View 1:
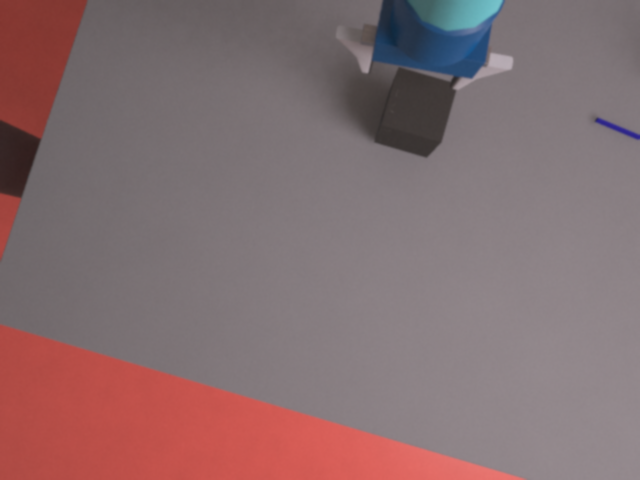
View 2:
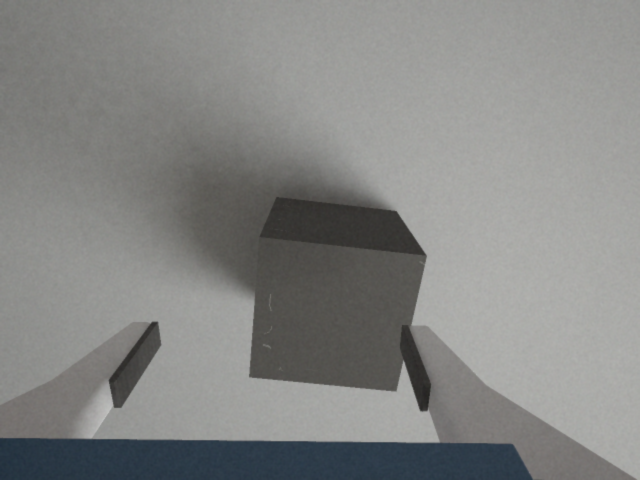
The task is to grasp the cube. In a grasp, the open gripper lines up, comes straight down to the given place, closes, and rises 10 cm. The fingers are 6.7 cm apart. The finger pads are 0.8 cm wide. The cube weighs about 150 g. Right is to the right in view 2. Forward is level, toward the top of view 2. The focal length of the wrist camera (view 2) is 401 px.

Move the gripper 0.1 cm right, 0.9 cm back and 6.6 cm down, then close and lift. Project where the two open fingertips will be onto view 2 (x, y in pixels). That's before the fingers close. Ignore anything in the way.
(220, 267) and (372, 270)

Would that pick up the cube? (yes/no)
no
